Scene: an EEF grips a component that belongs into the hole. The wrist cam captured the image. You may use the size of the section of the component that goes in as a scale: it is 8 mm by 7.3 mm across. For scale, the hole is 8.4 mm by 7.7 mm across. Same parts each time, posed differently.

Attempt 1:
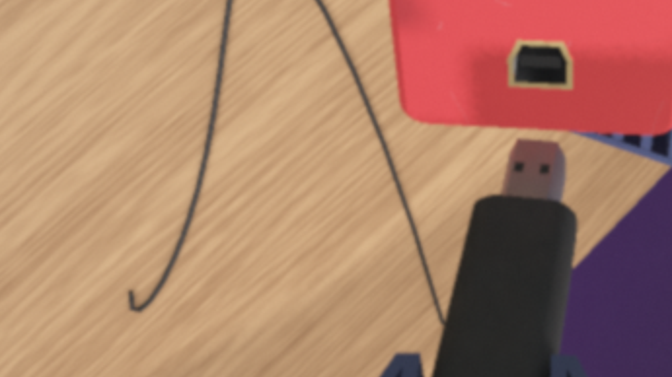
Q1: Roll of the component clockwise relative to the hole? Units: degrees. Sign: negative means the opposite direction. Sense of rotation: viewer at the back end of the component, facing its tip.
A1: -1
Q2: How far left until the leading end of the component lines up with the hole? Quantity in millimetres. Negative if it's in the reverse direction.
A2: 1.1
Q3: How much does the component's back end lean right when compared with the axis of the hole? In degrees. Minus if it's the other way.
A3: -4
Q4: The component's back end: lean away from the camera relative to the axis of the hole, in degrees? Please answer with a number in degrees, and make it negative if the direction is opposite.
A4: 2
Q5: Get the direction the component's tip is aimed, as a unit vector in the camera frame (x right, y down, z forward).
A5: [0.14, -0.64, 0.75]

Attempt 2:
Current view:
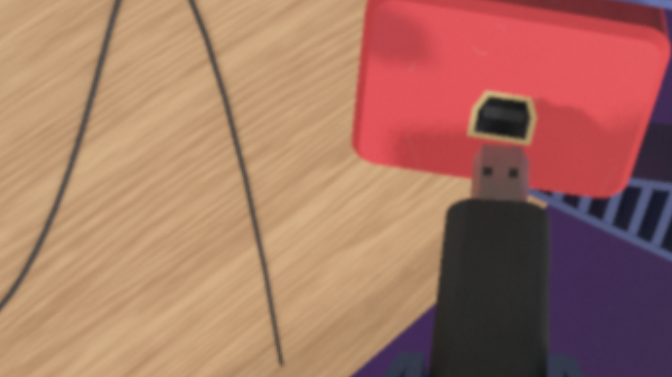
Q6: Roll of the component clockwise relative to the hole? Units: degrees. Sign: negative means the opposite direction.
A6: -7
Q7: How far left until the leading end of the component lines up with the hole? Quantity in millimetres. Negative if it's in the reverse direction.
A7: 0.0
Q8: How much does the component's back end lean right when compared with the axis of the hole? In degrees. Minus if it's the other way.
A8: 0
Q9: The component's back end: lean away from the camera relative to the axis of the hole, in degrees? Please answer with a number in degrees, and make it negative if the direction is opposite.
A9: 3
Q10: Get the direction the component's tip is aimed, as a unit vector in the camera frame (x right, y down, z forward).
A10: [0.02, -0.62, 0.79]

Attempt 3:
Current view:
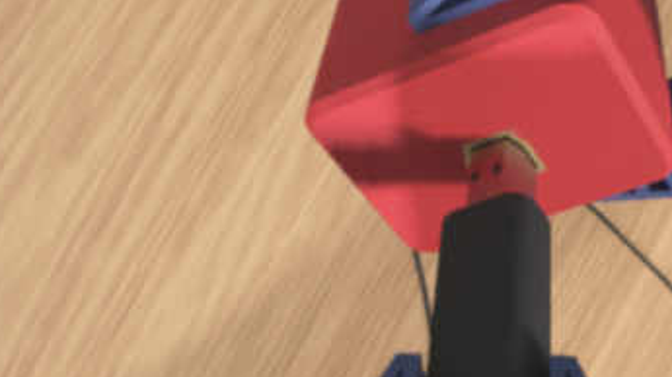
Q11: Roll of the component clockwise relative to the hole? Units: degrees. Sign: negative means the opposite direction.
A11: 0
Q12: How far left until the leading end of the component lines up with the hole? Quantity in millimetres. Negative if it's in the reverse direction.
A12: 0.0
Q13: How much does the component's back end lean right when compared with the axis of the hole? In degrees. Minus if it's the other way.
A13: 0
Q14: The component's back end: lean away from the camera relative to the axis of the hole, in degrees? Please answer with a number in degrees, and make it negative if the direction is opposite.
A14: 0
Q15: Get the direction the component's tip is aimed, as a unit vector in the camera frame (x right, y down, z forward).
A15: [0.02, -0.62, 0.78]

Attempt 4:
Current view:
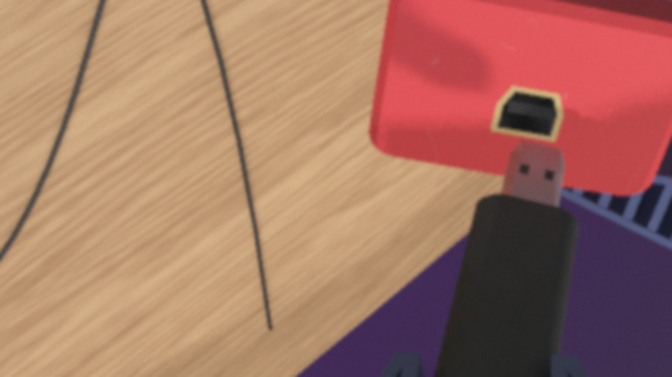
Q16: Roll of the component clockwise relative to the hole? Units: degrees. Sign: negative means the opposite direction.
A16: -1
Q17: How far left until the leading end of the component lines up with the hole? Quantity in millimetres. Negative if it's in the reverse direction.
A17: 1.4
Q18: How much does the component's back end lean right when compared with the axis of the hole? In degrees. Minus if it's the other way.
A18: -7
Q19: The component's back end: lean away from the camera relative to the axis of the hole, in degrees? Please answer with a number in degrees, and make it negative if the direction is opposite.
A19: 2
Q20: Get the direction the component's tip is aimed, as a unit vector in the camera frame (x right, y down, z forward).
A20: [0.14, -0.62, 0.77]

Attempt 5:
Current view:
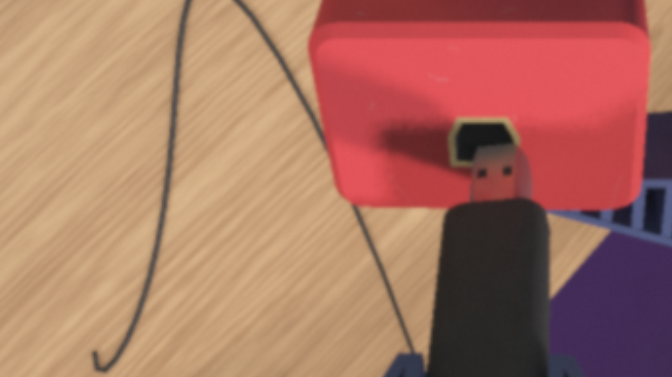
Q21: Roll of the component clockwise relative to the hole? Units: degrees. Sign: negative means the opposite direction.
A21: -8
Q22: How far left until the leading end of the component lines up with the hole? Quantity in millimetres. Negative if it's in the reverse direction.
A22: 2.6
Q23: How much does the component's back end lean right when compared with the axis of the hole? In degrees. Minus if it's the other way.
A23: 0
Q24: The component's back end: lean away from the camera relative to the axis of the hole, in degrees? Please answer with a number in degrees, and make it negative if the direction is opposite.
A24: 0
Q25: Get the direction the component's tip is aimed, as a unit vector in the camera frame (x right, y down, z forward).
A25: [0.02, -0.62, 0.79]

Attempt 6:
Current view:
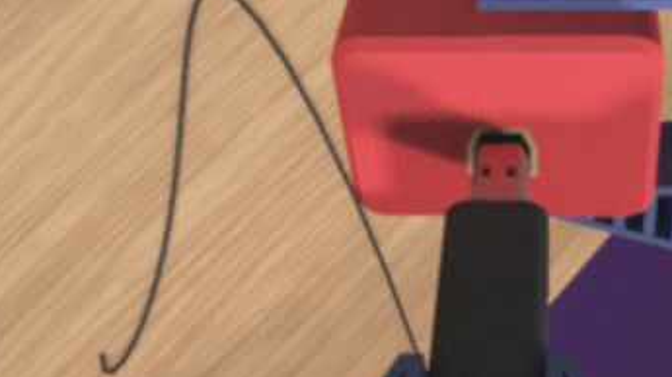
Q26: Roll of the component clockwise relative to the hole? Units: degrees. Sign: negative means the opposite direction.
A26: 0
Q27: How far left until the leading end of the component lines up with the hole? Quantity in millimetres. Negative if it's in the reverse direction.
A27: 0.0
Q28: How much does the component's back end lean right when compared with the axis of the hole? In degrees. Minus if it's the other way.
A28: 0
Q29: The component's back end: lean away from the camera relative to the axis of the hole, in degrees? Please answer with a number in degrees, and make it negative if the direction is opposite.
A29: 0
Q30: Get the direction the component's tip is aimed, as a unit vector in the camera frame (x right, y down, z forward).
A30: [0.02, -0.62, 0.79]

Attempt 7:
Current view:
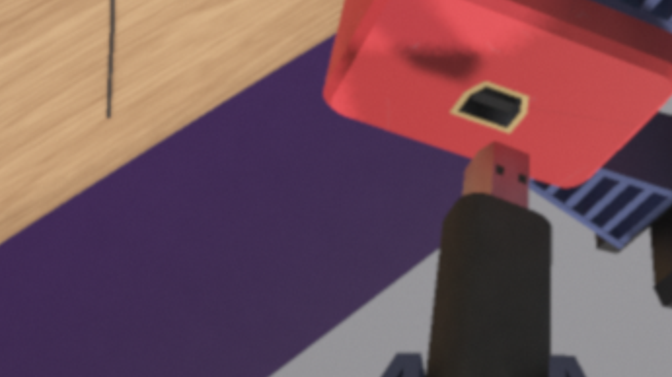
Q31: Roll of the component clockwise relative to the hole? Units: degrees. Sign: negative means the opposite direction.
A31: 0
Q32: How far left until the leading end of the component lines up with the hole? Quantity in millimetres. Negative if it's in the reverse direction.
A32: 1.8
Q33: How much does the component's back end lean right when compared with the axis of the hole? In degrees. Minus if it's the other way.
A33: 0
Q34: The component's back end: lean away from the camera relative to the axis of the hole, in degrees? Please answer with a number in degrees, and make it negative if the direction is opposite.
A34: -11
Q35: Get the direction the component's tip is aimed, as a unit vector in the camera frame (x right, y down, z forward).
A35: [0.02, -0.62, 0.79]

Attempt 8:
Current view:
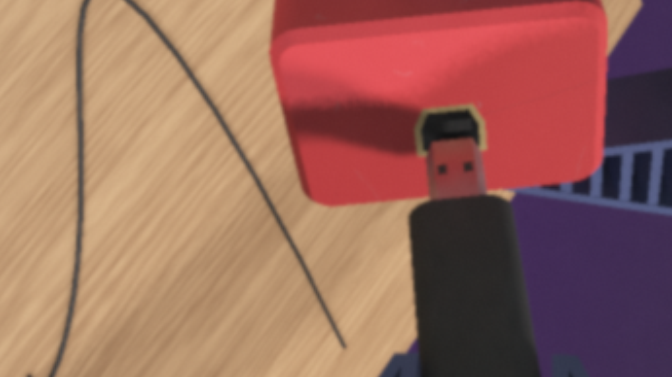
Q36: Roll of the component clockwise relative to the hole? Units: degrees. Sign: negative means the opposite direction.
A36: 0
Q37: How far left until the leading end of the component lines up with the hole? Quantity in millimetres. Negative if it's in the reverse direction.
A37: 0.1
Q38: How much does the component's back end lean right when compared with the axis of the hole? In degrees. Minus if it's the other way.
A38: 0
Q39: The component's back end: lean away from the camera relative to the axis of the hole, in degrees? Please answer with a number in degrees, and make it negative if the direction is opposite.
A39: 0
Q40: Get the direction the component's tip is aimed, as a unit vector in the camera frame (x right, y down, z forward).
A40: [-0.14, -0.64, 0.76]
